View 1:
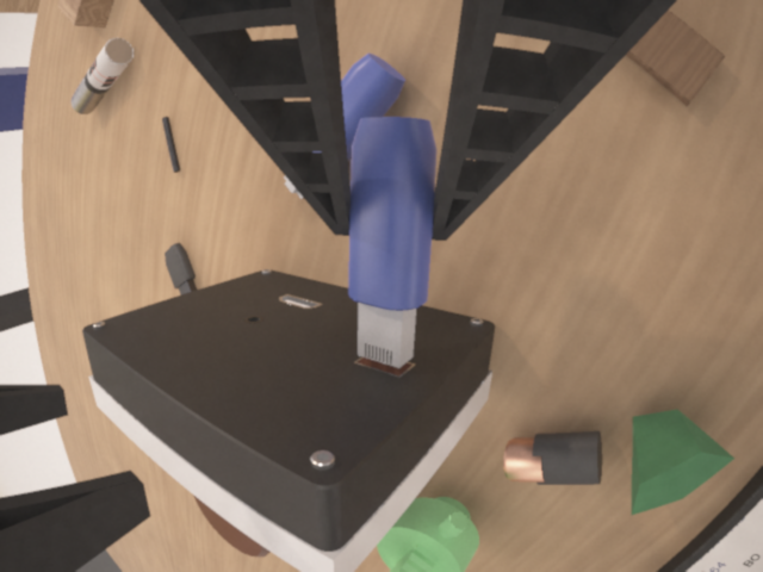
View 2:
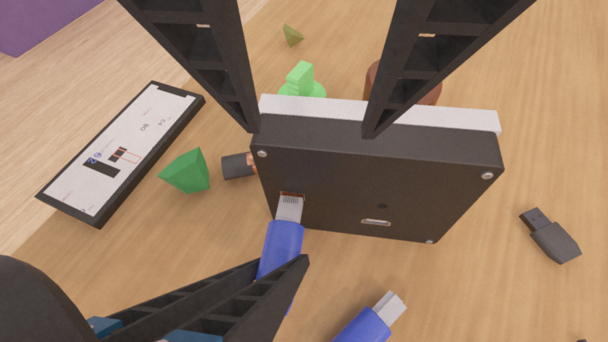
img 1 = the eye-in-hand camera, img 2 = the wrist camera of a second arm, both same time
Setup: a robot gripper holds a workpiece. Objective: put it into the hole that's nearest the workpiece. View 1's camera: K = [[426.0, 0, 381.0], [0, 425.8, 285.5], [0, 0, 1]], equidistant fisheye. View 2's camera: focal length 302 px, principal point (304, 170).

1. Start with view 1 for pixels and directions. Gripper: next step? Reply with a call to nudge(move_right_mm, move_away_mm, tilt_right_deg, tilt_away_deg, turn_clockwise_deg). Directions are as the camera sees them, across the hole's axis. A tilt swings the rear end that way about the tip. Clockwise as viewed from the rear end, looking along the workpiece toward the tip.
nudge(0.0, 0.0, 0, 0, 0)
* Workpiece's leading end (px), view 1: (385, 356)
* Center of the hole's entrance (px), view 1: (384, 363)
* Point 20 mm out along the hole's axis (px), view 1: (388, 285)
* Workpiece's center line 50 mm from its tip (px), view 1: (394, 141)
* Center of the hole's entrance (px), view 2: (292, 196)
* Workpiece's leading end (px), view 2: (292, 199)
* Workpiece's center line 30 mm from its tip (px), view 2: (281, 255)
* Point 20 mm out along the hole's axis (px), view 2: (285, 231)
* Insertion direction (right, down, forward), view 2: [0.15, -0.83, 0.53]
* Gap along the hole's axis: 1.8 mm
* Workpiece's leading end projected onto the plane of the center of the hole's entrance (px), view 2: (292, 196)
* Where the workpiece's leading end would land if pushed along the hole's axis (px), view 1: (384, 363)
